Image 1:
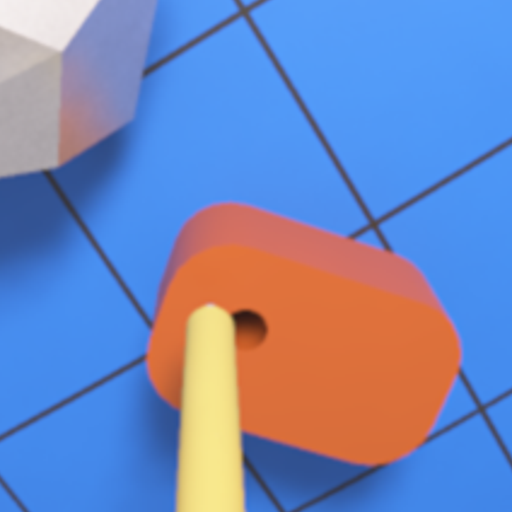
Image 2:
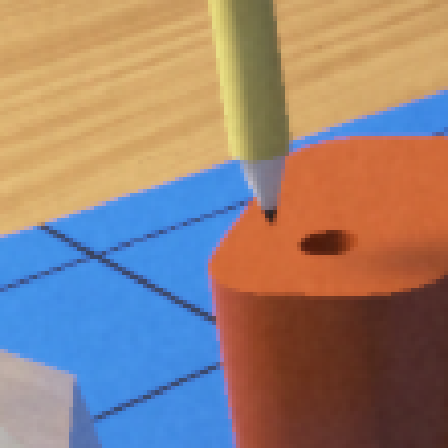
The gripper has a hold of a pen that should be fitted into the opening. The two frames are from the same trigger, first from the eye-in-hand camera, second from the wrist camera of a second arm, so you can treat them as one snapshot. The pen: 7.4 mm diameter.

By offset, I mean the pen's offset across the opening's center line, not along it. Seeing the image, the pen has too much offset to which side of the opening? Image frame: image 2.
The left
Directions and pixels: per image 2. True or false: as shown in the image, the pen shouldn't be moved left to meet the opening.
True
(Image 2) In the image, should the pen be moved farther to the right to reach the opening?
Yes
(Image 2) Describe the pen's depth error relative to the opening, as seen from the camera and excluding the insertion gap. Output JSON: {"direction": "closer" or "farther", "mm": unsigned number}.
{"direction": "closer", "mm": 6}
